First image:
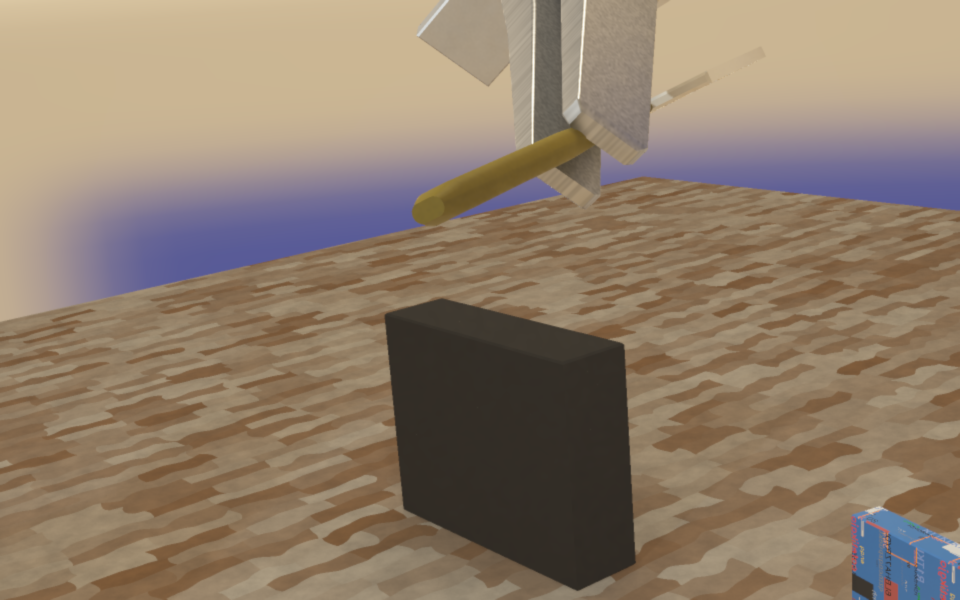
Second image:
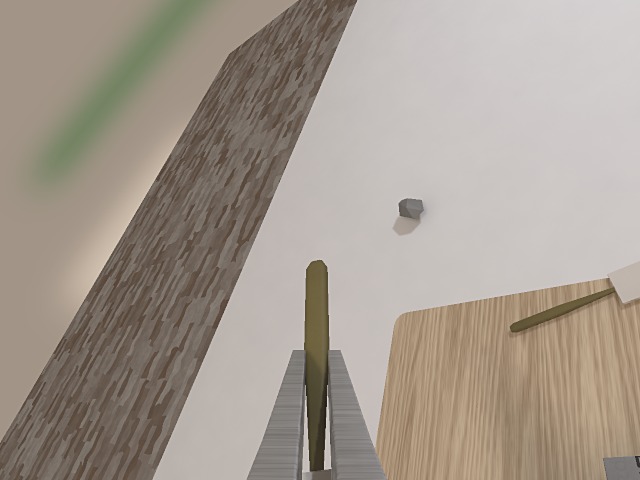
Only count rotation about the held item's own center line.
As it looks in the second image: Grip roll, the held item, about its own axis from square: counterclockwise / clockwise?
counterclockwise

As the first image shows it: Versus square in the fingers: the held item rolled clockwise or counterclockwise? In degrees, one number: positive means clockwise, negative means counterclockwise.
18

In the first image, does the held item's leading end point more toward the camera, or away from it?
toward

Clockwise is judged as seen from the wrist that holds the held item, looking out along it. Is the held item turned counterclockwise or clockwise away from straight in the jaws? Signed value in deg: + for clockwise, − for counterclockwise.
-18
